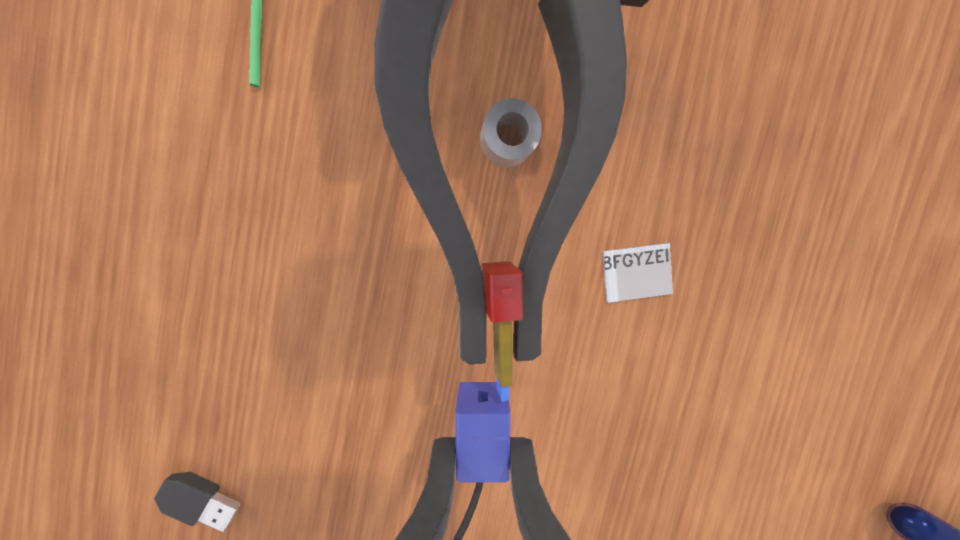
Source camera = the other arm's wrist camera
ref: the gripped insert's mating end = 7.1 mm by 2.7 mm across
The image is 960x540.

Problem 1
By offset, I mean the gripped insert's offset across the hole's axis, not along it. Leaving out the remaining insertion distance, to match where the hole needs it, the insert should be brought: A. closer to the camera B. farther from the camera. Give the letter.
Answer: B
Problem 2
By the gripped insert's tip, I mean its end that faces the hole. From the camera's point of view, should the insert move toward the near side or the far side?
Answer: Toward the far side.
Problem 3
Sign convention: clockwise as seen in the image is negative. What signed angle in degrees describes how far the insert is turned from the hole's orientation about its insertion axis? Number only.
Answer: 9
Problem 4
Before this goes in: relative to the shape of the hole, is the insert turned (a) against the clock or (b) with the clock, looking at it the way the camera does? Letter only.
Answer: a
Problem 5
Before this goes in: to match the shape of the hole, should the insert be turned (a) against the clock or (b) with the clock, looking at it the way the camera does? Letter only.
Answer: b
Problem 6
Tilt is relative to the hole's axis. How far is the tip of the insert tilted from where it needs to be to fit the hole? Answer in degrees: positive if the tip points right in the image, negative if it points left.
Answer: +2°
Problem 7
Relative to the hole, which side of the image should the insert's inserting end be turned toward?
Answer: Left
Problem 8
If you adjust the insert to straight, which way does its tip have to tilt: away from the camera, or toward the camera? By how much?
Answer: Toward the camera, 6 degrees
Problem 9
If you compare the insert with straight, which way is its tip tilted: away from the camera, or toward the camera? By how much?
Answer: Away from the camera, 6 degrees
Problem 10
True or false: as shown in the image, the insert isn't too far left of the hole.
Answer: True
